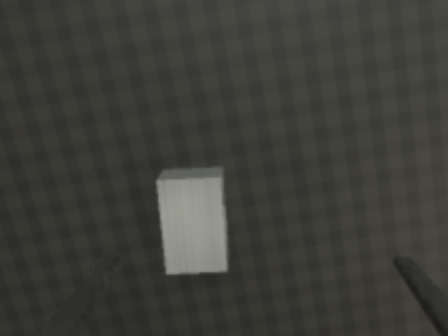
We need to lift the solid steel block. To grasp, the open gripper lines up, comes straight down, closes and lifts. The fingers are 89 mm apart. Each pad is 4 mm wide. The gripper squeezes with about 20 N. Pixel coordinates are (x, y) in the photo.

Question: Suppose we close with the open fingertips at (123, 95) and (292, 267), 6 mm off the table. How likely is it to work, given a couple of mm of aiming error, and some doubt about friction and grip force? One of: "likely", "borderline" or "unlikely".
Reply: unlikely
